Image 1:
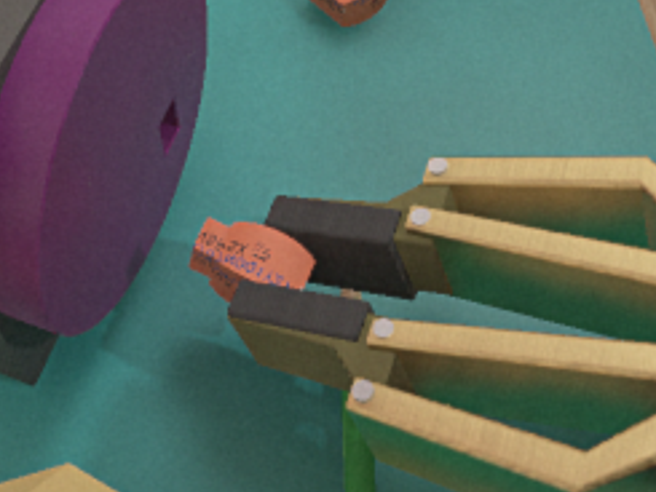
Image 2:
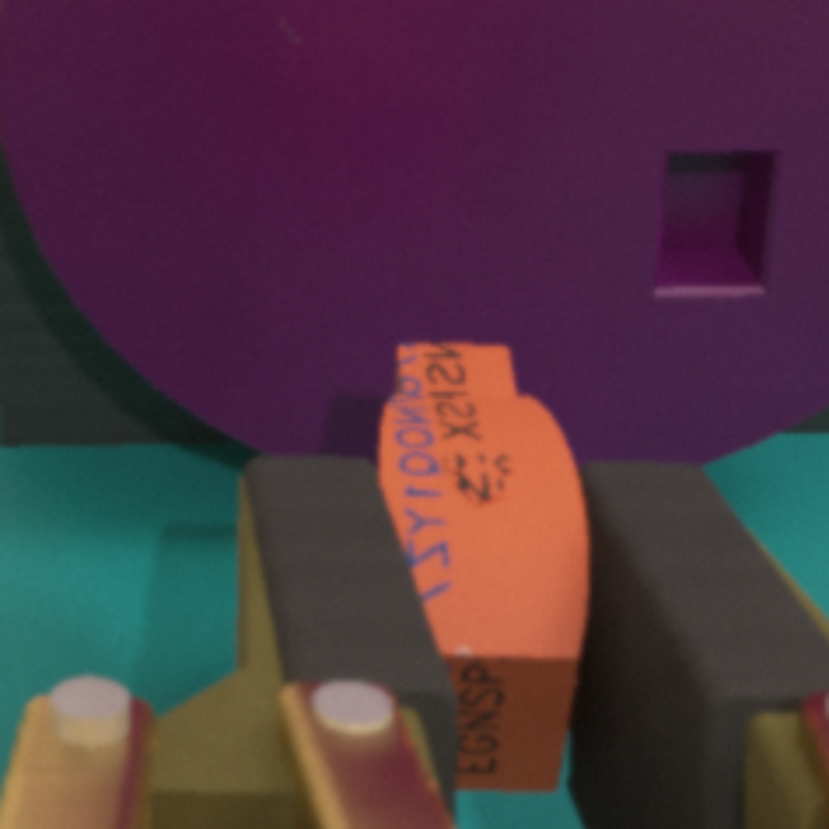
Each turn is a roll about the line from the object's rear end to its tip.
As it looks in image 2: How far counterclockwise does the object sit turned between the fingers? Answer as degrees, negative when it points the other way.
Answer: 3

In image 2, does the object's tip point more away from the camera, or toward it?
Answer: away
